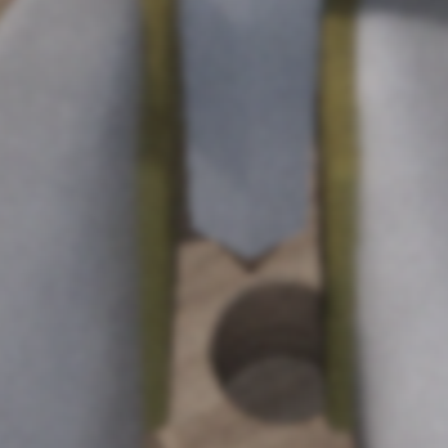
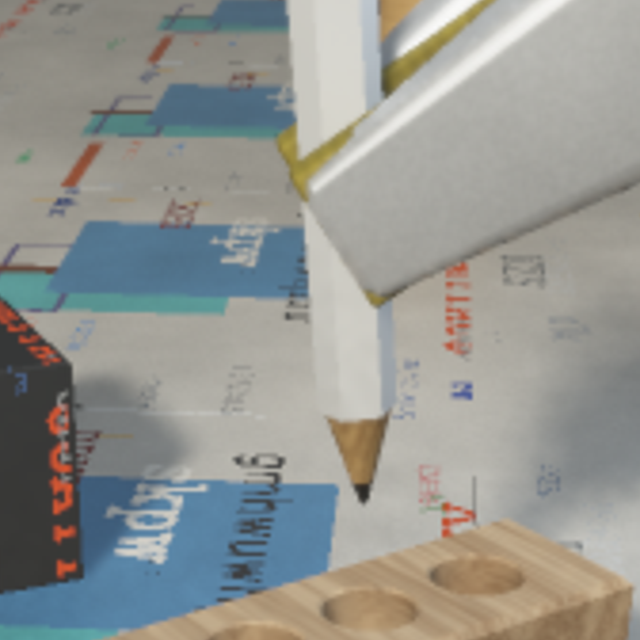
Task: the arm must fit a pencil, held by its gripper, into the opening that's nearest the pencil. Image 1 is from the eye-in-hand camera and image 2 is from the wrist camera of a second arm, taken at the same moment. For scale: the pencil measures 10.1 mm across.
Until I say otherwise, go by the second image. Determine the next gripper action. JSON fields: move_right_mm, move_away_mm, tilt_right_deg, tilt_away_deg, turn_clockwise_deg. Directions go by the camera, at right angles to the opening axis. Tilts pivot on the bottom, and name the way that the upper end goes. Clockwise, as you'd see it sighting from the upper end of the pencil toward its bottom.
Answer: {"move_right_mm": 1.3, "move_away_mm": 3.5, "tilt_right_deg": 5, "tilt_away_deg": 1, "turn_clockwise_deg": 0}
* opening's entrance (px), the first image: (285, 350)
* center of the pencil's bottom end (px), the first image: (250, 268)
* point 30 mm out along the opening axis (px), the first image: (294, 235)
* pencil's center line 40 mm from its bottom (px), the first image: (250, 18)
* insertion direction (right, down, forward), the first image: [-0.01, 0.44, 0.90]
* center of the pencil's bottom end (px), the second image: (363, 502)
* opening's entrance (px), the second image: (369, 607)
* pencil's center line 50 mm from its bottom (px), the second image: (338, 103)
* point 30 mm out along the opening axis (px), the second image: (377, 396)
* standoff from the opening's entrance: 0.0169 m
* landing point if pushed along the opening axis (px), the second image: (359, 619)
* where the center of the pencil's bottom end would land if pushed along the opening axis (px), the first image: (249, 330)
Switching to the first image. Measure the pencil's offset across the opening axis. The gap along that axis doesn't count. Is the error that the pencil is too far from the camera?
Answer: Yes
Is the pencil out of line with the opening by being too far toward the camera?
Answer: No
